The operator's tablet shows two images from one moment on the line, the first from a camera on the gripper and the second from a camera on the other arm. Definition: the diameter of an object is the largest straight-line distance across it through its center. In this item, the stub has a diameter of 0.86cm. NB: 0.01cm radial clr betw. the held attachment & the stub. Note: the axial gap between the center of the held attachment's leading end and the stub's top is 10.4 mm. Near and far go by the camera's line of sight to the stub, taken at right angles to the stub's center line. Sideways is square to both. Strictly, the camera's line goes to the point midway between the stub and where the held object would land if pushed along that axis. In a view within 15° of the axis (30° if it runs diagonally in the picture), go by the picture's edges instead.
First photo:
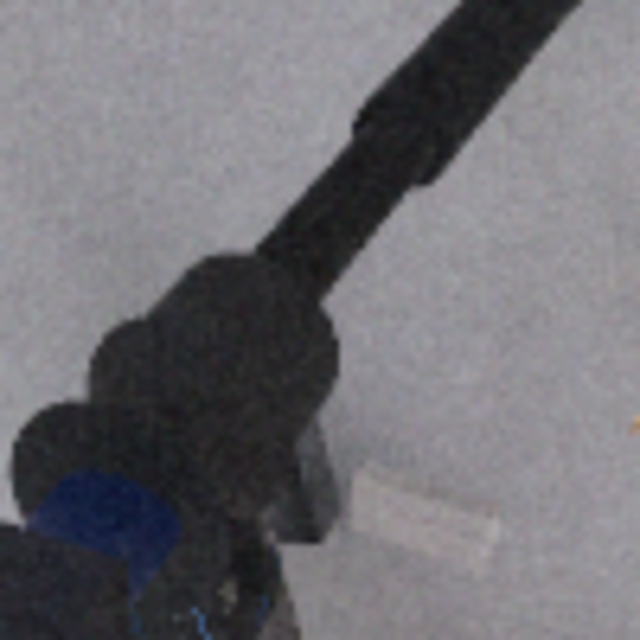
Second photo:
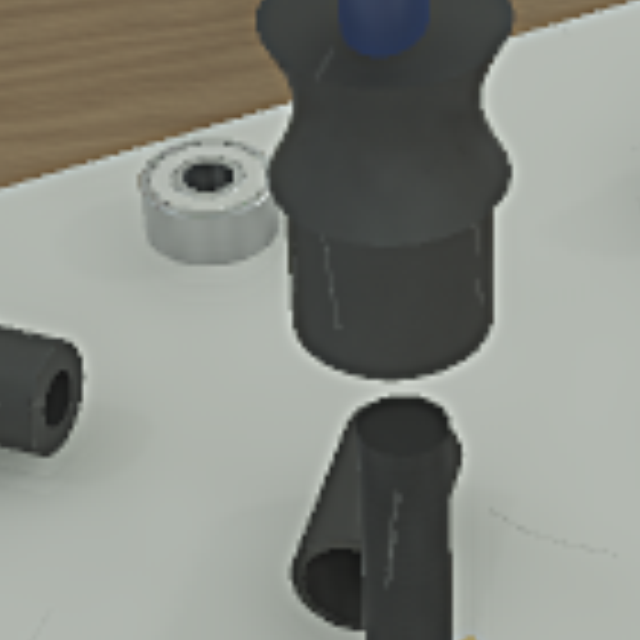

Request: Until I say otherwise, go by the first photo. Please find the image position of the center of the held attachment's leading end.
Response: (254, 337)
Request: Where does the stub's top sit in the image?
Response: (275, 290)
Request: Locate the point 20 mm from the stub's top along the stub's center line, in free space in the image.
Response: (193, 390)
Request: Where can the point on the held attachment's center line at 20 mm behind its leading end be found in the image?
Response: (167, 448)
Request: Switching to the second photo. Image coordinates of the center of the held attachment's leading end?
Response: (393, 318)
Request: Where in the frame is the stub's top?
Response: (403, 425)
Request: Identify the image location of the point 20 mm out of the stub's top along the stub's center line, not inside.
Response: (398, 244)
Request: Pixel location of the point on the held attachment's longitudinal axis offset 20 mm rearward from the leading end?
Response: (387, 124)
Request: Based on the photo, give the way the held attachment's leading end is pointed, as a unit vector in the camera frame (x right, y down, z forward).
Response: [0.01, 0.69, 0.73]
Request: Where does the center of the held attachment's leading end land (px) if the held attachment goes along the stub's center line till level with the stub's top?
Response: (395, 409)
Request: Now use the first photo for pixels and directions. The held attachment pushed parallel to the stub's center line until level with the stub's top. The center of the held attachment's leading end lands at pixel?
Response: (295, 287)
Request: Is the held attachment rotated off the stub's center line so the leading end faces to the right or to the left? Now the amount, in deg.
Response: 0°
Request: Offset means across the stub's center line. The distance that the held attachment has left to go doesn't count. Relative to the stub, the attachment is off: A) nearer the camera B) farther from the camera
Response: A
